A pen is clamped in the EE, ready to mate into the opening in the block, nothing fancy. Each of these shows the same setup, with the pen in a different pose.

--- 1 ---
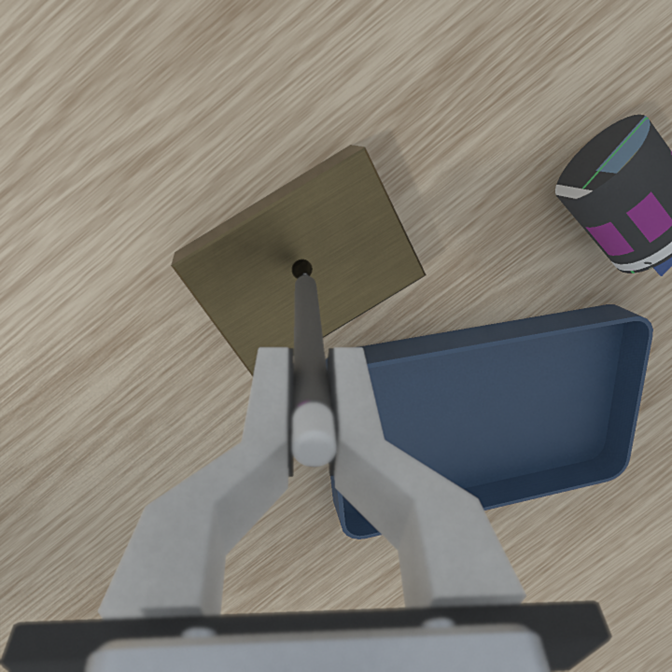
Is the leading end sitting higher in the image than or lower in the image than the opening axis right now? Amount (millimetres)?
0 mm
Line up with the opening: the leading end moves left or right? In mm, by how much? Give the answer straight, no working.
0 mm
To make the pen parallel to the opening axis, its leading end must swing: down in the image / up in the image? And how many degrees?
0 degrees
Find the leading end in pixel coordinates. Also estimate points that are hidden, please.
[305, 274]
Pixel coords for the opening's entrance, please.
[302, 269]
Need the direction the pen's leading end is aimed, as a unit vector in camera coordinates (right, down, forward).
[-0.07, -0.39, 0.92]

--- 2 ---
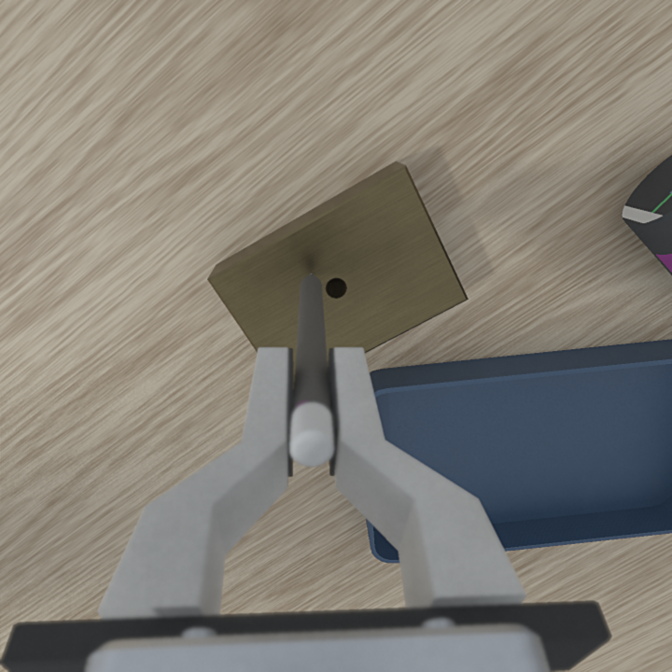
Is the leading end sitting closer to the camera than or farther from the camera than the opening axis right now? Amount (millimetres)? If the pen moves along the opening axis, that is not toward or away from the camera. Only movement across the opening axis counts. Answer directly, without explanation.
closer, 7 mm
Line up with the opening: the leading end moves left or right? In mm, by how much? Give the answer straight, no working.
right, 10 mm
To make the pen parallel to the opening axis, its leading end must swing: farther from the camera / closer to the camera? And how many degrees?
0 degrees
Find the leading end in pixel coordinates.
[311, 274]
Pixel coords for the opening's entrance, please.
[336, 288]
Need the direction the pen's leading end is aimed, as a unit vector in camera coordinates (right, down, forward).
[-0.04, -0.39, 0.92]

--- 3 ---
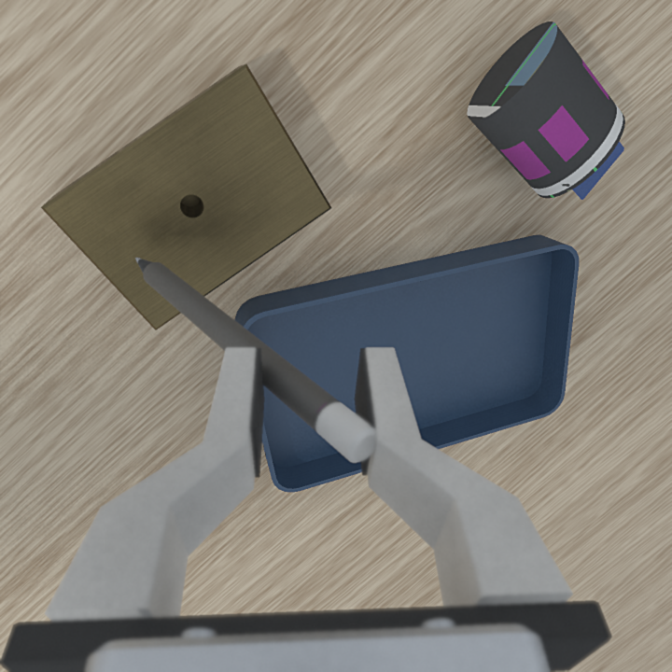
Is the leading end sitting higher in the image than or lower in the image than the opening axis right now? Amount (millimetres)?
lower, 14 mm
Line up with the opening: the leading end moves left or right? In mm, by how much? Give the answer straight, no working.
right, 22 mm
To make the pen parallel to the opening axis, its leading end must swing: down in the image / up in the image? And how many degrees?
down, 5 degrees
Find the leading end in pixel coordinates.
[136, 258]
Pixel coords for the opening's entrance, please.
[192, 206]
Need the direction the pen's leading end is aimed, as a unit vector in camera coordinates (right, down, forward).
[-0.63, -0.42, 0.65]

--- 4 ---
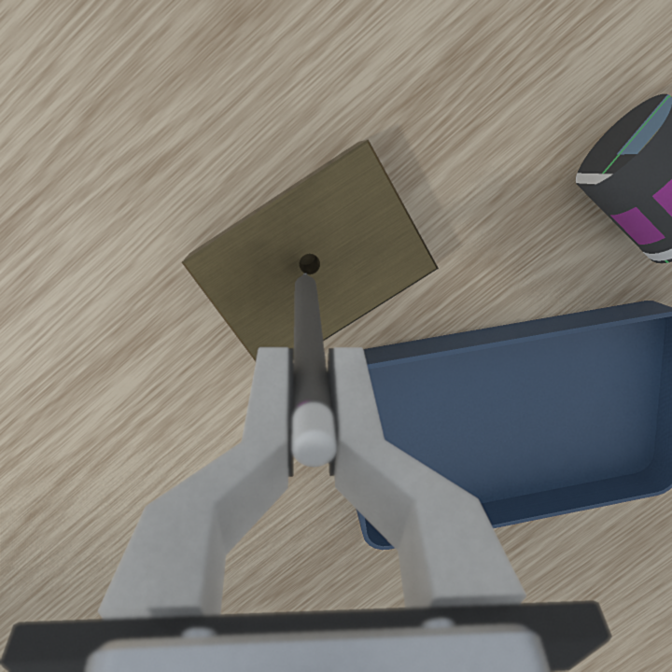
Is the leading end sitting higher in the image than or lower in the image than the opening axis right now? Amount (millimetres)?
lower, 3 mm
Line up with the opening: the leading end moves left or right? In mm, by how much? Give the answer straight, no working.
right, 3 mm
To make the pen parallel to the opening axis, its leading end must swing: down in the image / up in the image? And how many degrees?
down, 4 degrees
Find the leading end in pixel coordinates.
[305, 274]
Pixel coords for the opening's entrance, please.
[309, 264]
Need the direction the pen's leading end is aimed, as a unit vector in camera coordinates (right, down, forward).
[-0.07, -0.39, 0.92]

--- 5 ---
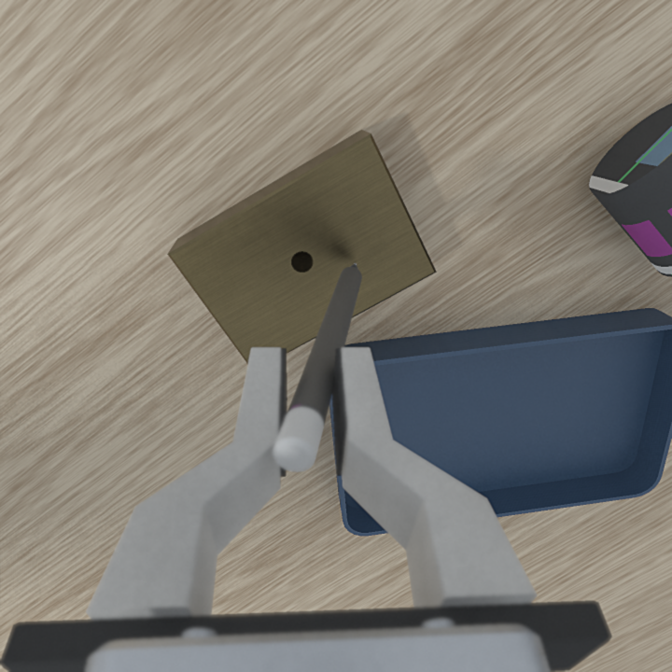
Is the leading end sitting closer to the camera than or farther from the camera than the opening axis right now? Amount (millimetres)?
farther, 7 mm
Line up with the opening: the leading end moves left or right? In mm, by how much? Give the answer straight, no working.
left, 21 mm
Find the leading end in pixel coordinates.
[355, 264]
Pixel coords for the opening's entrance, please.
[302, 262]
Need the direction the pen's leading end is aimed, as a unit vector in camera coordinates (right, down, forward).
[0.13, -0.43, 0.89]

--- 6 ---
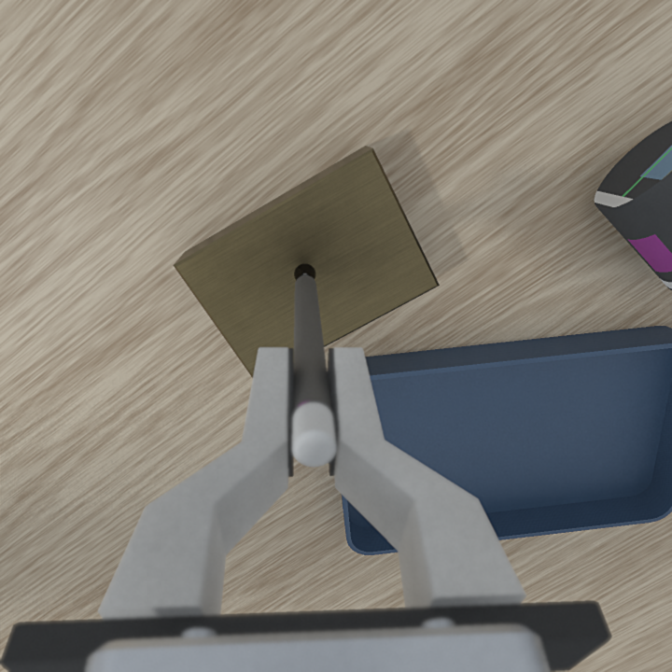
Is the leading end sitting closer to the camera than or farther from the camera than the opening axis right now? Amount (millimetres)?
0 mm
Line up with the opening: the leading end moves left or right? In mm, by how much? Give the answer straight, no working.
0 mm
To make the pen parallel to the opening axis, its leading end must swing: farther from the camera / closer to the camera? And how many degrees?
0 degrees
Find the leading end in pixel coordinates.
[305, 274]
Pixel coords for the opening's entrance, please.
[305, 274]
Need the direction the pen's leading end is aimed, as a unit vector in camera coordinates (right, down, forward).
[-0.07, -0.39, 0.92]

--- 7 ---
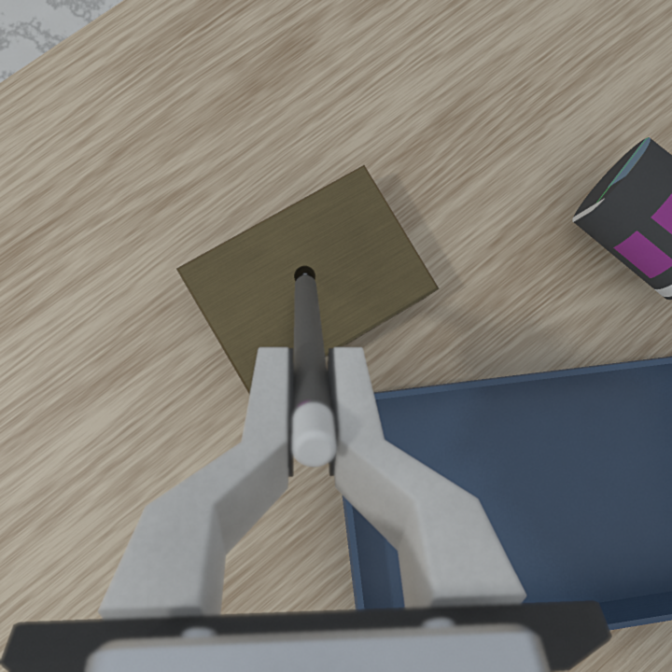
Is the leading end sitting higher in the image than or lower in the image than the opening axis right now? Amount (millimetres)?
0 mm
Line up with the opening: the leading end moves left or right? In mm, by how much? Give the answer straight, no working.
0 mm
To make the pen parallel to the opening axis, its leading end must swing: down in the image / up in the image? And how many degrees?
down, 28 degrees
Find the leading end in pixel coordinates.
[305, 274]
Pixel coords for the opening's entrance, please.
[304, 276]
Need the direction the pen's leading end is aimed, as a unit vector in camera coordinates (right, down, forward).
[-0.07, -0.39, 0.92]

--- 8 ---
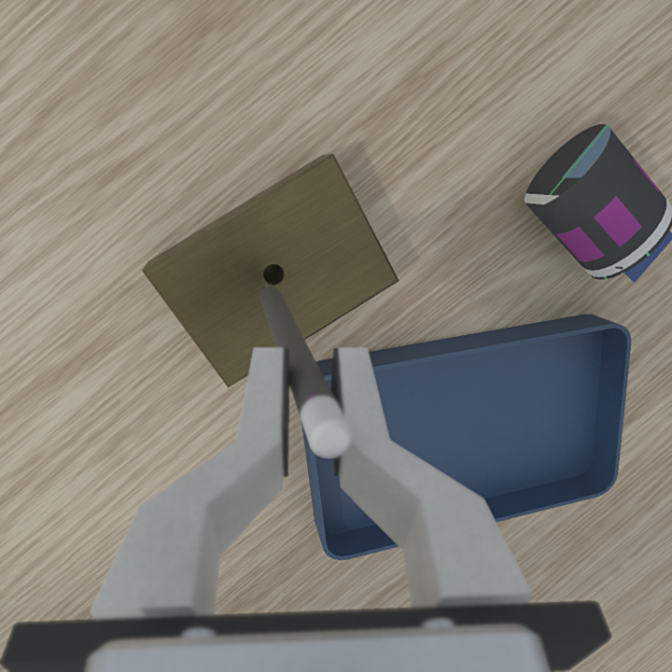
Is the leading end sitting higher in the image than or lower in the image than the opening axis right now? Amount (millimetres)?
lower, 3 mm
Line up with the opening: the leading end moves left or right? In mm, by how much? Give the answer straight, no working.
right, 4 mm
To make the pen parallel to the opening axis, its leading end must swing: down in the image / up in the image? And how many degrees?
down, 2 degrees
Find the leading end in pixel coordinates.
[266, 286]
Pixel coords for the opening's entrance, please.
[273, 274]
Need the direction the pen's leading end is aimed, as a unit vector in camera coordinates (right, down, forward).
[-0.22, -0.33, 0.92]
